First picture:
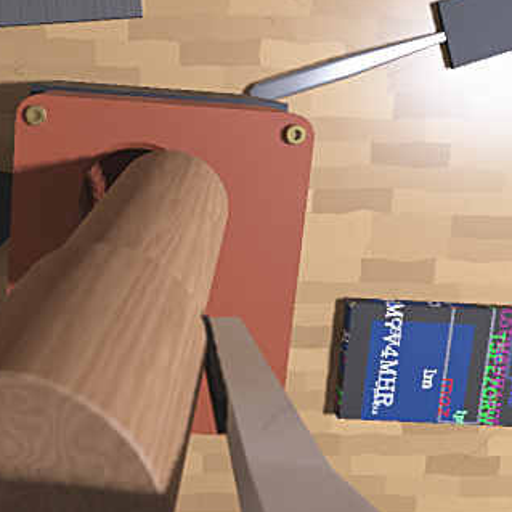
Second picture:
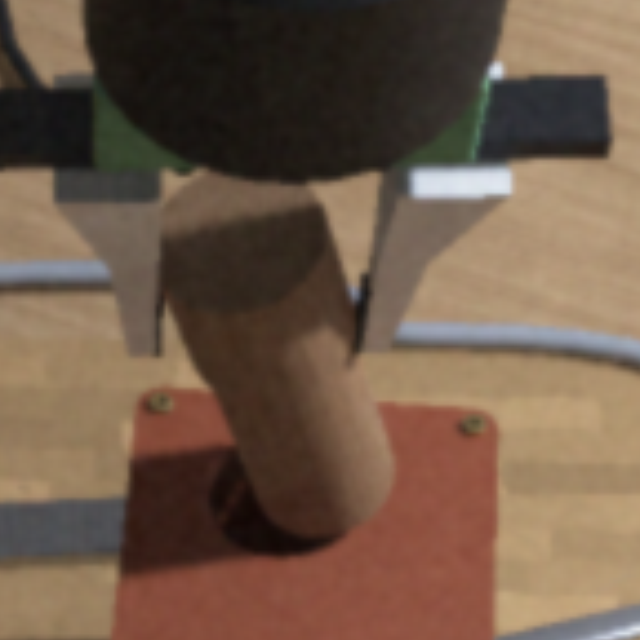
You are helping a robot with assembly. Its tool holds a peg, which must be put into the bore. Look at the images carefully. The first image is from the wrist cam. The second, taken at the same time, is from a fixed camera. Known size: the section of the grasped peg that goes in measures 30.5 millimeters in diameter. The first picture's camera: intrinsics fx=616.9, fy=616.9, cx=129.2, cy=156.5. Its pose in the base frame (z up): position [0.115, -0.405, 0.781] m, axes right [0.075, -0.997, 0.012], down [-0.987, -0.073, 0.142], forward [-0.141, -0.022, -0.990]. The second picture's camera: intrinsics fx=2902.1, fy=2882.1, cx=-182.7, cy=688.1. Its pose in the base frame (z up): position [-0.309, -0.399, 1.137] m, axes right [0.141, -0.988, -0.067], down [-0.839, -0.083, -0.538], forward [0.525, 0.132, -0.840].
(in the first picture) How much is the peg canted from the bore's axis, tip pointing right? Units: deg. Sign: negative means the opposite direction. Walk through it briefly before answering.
Tip at [171, 202]
50 mm back along its center line: [126, 292]
If it were straight, that would be at [192, 260]
The difference has a component of 64.7 px left
At about 5.27 px/mm, that's 64.7 / 5.27 = 12.3 mm
Its back end leans asin(12.3 / 50) = 14° that way, so its tip points right
Answer: 14
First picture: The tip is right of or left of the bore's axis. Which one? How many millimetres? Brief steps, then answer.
Tip at [171, 202], bore at [135, 205]
Gap along the axis ≈ 3.8 mm
Pushed straight in, it lands at [170, 199]
Its miss has a component of 35.1 px right
Scale that way ≈ 3.65 px/mm
Offset = 35.1 / 3.65 = 9.6 mm
Answer: 9.6 mm right
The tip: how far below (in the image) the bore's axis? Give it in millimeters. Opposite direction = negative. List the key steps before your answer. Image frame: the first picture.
Tip at [171, 202], bore at [135, 205]
Gap along the axis ≈ 3.8 mm
Pushed straight in, it lands at [170, 199]
Its miss has a component of 5.7 px up in the image
Scale that way ≈ 3.58 px/mm
Offset = 5.7 / 3.58 = 1.6 mm
Answer: -1.6
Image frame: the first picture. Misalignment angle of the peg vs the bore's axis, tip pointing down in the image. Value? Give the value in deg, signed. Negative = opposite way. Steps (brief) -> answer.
Tip at [171, 202]
50 mm back along its center line: [126, 292]
If it were straight, that would be at [192, 260]
The difference has a component of 36.0 px down in the image
At about 5.08 px/mm, that's 36.0 / 5.08 = 7.1 mm
Its back end leans asin(7.1 / 50) = 8° that way, so its tip points up in the image
Answer: -8
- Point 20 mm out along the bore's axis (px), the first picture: [136, 223]
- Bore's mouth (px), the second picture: [280, 495]
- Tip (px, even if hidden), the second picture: [325, 479]
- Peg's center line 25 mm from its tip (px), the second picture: [306, 425]
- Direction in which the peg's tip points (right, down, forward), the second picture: [0.32, 0.40, 0.86]
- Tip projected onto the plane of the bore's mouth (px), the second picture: [324, 489]
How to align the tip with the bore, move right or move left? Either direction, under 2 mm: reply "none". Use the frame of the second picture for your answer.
Left
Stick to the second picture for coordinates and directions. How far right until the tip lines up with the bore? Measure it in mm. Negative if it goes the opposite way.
-9.4
